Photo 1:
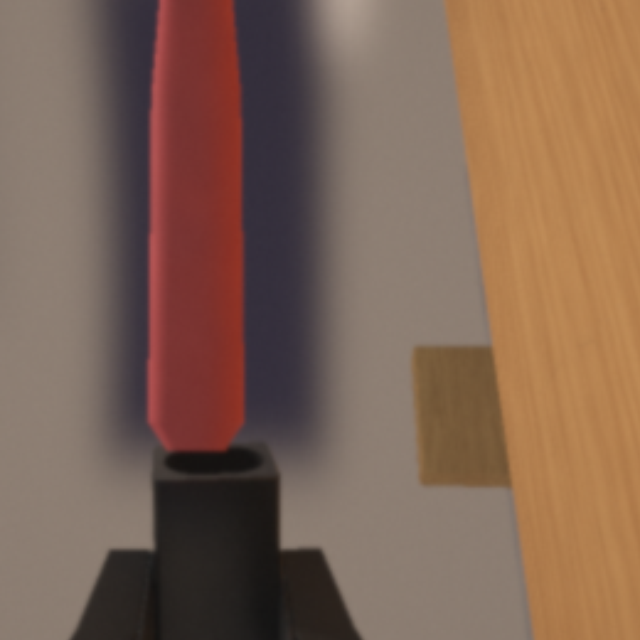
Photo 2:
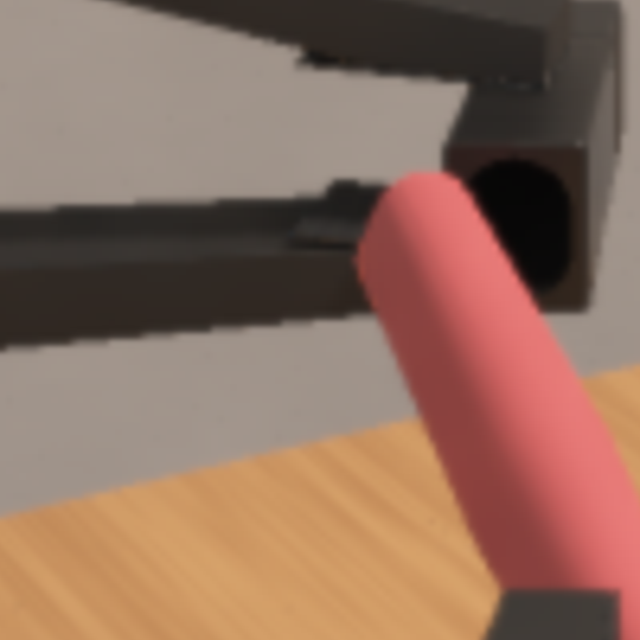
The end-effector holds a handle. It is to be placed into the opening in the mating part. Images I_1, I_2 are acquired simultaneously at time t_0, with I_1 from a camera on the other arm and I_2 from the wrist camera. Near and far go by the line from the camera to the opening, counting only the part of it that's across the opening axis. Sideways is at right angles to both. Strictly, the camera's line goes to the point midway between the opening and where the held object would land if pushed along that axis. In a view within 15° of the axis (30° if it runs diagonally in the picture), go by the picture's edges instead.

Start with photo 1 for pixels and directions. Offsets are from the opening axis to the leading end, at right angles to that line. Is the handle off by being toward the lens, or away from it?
Toward the lens, 10.6 mm.
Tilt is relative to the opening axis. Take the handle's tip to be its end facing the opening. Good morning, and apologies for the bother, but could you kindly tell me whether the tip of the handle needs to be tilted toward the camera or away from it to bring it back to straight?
Away
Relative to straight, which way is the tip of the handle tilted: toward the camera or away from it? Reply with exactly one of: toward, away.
toward
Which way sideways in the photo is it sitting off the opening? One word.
left
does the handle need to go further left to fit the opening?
no
